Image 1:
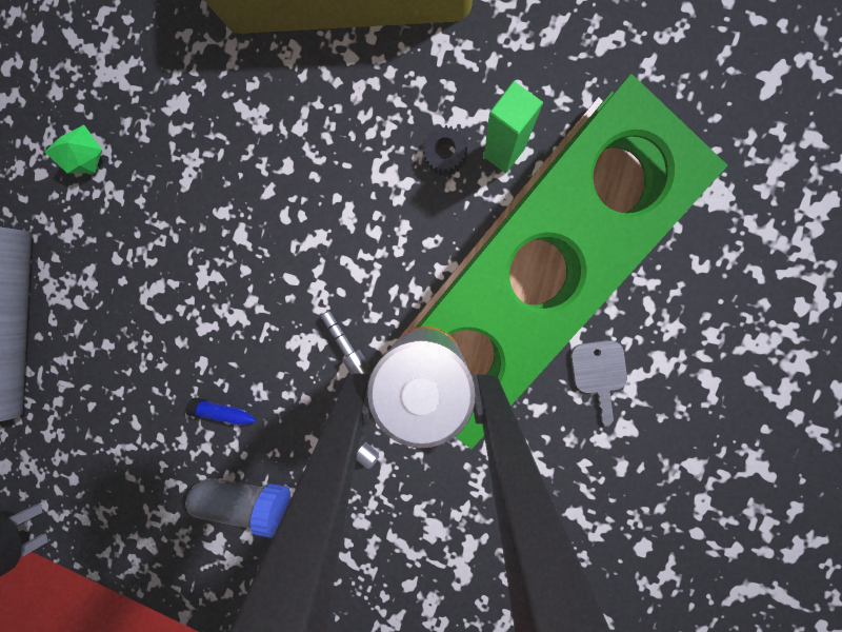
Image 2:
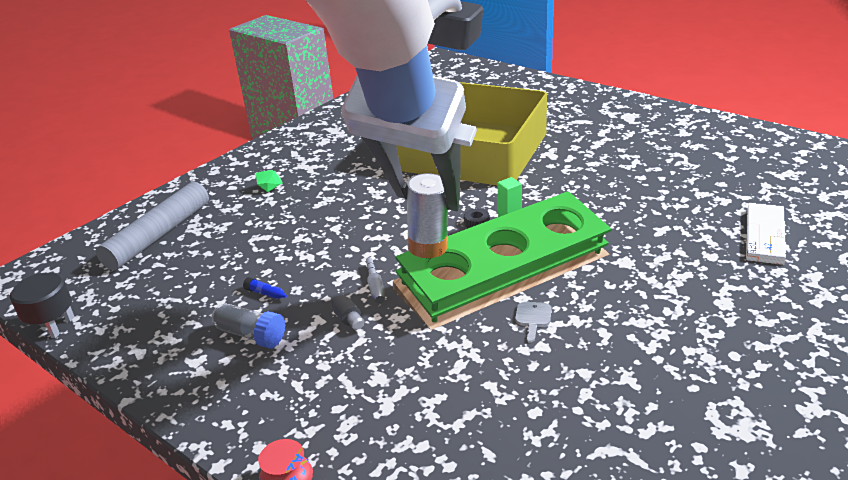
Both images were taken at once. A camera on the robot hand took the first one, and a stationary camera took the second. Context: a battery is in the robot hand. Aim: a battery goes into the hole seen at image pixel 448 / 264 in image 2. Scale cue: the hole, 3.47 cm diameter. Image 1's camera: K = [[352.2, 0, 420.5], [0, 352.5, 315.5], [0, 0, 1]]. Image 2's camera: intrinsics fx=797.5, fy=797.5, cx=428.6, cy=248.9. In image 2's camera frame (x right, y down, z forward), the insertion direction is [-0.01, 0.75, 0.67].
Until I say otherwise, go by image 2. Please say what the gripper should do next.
Tilt the battery's tail end 6 deg closer to the camera, pivoting on its tip. Shift the battery 17.7 mm right and 10.9 mm closer to the camera. Then guide it straight in.
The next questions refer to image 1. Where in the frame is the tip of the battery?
x=426, y=360
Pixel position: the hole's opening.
x=467, y=364
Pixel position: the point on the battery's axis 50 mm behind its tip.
x=422, y=386
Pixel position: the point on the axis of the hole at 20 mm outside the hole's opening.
x=472, y=377
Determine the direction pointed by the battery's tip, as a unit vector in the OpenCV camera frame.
[0.04, -0.04, 1.00]
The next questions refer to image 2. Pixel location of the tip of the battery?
x=427, y=246
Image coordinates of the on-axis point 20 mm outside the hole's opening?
x=448, y=246
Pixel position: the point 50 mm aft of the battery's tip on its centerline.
x=427, y=195
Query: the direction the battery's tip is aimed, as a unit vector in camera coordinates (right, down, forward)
[-0.01, 0.81, 0.58]
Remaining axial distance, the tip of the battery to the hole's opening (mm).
8.9 mm
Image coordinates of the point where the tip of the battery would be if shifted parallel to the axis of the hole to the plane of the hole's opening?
x=427, y=254
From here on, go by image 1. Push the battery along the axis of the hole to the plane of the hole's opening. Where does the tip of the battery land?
x=426, y=356
